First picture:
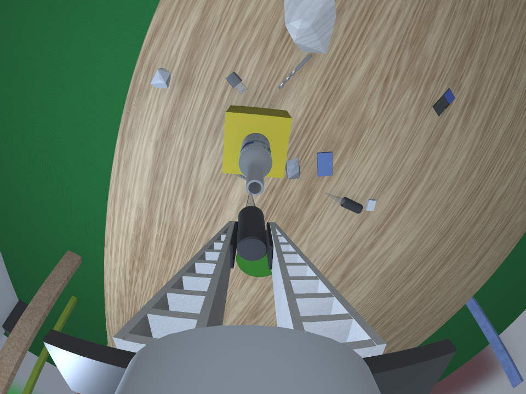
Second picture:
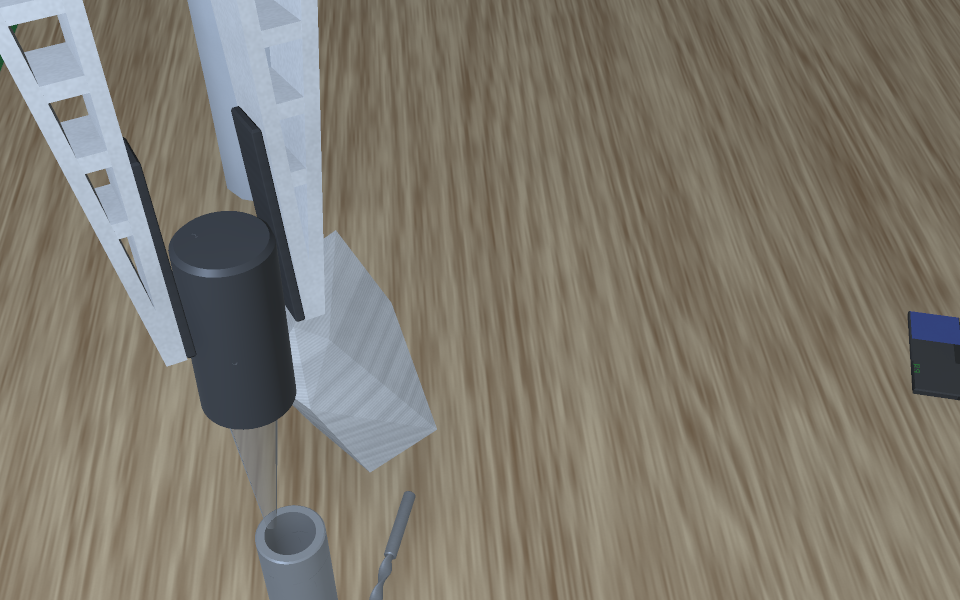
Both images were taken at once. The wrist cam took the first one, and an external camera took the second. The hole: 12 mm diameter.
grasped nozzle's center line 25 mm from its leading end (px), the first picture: (250, 206)

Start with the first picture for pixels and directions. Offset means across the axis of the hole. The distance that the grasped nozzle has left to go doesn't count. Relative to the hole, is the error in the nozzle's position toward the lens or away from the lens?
Away from the lens

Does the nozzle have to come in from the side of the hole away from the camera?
Yes
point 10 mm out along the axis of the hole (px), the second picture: (284, 507)
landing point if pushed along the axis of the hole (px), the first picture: (250, 189)
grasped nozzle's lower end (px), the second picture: (271, 525)
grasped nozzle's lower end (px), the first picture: (250, 193)
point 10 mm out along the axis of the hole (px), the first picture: (254, 193)
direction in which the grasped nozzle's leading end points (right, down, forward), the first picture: [-0.06, -0.44, 0.90]

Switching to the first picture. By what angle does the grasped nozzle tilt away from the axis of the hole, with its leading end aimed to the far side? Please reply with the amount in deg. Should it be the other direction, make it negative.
3

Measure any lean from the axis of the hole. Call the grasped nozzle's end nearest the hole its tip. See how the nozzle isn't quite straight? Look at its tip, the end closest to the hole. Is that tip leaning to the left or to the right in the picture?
Left

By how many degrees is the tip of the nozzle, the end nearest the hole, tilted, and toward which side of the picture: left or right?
2° to the left
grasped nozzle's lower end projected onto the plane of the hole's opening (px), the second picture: (276, 545)
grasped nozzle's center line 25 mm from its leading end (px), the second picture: (258, 450)
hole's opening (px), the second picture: (290, 533)
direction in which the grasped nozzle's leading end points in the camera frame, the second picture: [-0.01, 0.75, 0.66]
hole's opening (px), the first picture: (254, 187)
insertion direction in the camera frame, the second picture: [0.01, 0.72, 0.70]

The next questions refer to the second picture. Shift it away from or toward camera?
Away
